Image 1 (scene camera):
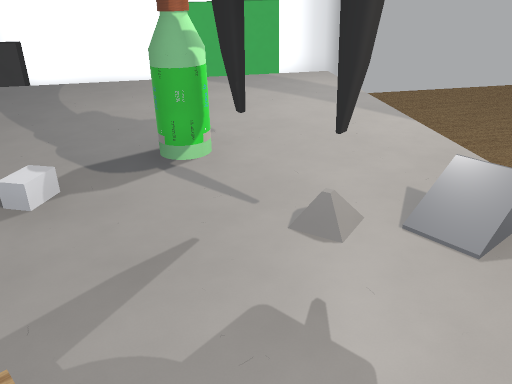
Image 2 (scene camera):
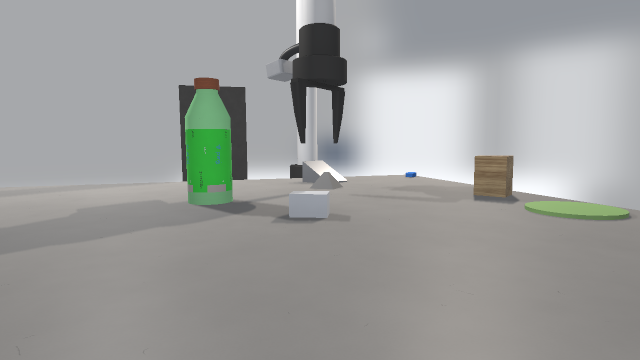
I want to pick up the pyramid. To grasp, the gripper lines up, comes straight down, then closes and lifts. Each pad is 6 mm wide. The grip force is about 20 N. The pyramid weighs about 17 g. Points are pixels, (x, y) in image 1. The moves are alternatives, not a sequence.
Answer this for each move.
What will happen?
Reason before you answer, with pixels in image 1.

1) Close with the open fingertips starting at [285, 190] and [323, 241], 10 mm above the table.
Way in: clear.
The fingers overlap it by 4 mm from their tips.
They meet a corner or a slope.
That's too steep for friction to hold.
Answer: It slips out of the fingers as they lift.

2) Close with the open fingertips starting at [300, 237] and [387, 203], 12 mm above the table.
Way in: clear.
Between the pads: nothing. They close 2 mm short of it.
Answer: The fingers miss it, and close on air.
